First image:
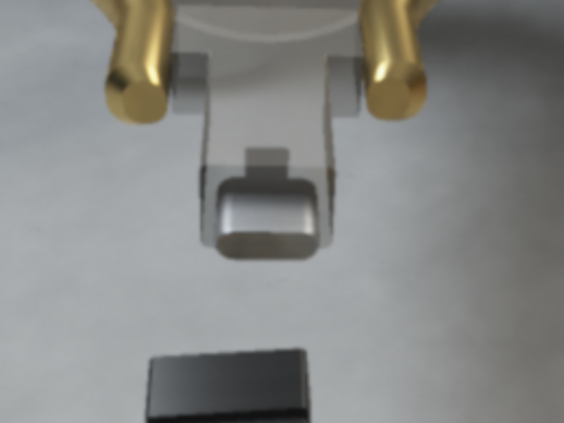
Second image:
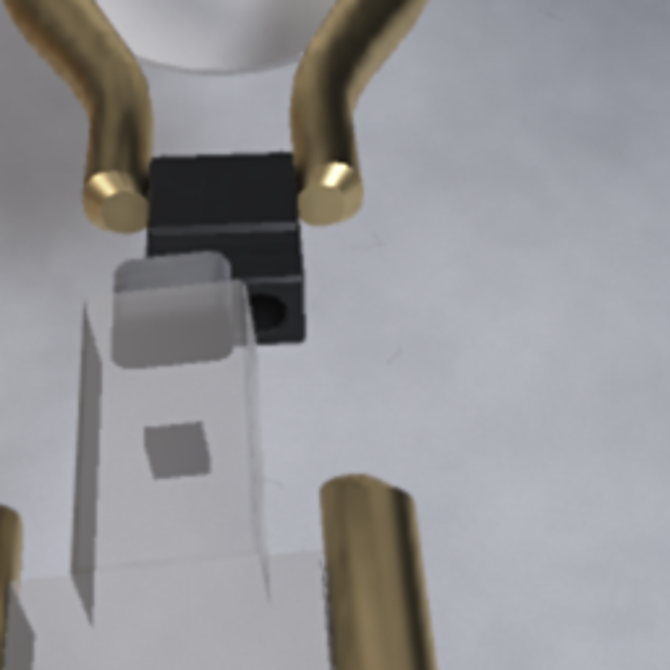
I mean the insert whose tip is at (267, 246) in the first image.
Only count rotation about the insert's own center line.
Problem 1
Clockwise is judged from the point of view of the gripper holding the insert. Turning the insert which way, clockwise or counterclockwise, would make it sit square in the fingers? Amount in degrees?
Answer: Clockwise, 2°
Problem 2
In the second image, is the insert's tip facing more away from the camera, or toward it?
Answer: Away
